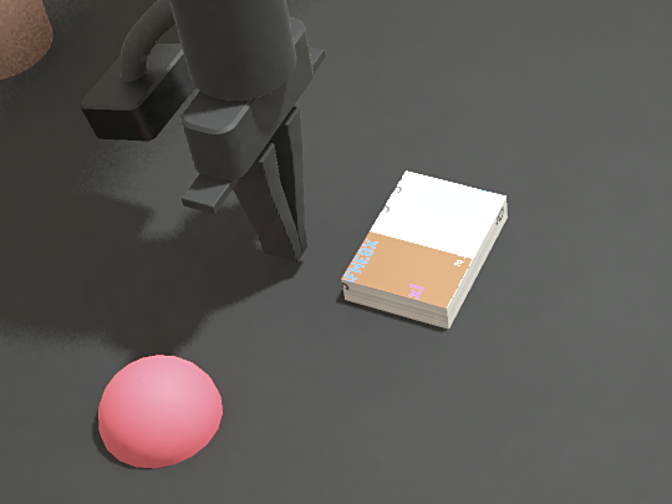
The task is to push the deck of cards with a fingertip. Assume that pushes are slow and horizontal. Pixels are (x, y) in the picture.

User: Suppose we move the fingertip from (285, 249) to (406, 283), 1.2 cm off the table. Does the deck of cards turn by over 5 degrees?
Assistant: Yes

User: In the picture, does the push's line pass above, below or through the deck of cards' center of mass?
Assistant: Below it

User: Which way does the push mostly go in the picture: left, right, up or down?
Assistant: right
